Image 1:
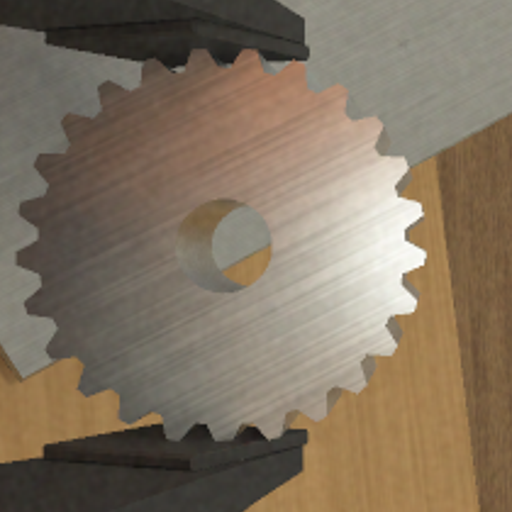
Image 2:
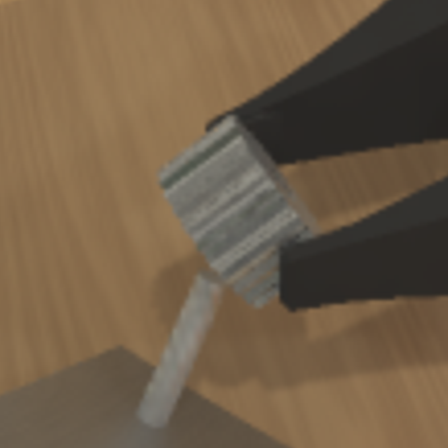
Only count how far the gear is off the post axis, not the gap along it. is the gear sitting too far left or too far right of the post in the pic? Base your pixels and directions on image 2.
too far left
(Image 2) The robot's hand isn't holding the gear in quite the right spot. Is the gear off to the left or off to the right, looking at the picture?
It's off to the left.
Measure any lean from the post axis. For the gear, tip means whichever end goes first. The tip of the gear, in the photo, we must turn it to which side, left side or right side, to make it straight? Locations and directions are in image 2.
right
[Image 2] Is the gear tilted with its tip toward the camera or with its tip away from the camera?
It's tilted 5° with its tip toward the camera.
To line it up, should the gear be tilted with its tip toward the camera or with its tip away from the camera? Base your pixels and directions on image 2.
Tilt it 5° with its tip away from the camera.
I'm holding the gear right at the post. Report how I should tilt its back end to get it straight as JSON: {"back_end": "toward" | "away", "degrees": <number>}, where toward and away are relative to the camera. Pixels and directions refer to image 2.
{"back_end": "toward", "degrees": 5}
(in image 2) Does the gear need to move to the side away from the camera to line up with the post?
Yes
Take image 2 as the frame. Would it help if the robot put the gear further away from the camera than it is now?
Yes
